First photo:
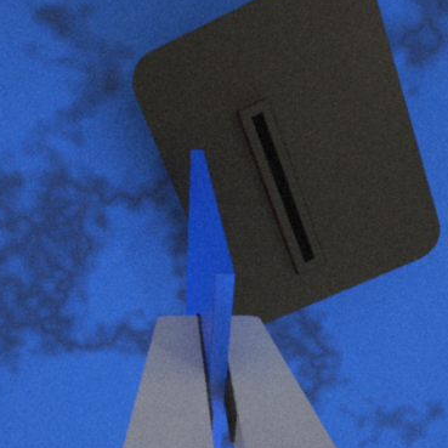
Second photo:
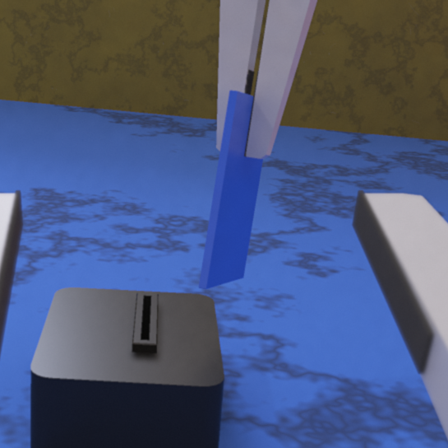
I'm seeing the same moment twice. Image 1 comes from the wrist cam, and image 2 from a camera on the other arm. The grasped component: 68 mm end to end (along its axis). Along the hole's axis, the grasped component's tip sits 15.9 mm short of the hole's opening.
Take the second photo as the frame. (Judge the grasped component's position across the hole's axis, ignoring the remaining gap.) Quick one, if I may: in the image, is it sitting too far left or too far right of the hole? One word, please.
right

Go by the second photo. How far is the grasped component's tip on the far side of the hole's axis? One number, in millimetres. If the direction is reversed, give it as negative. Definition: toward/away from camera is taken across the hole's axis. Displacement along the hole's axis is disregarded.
-1

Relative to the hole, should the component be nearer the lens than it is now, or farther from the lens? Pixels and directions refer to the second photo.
Farther

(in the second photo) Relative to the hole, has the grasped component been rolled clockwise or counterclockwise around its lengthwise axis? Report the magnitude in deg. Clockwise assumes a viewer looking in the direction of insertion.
24 degrees clockwise

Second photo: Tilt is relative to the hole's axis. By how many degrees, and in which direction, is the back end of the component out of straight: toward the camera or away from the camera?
11°, away from the camera

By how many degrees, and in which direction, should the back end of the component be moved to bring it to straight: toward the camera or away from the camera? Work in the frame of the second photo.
11°, toward the camera
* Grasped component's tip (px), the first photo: (193,234)
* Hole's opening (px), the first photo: (284,190)
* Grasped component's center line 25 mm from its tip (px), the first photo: (199,277)
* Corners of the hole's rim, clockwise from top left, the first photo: (251,117), (262,111), (315,258), (304,263)
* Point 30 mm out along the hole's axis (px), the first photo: (312,203)
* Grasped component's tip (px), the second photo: (222,282)
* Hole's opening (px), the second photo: (146,316)
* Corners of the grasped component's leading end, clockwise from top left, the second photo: (198,287), (236,276), (243,278), (206,289)
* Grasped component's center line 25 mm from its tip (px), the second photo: (233,215)
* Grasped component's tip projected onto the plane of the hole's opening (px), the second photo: (219,322)
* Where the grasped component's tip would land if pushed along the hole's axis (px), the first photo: (189,225)
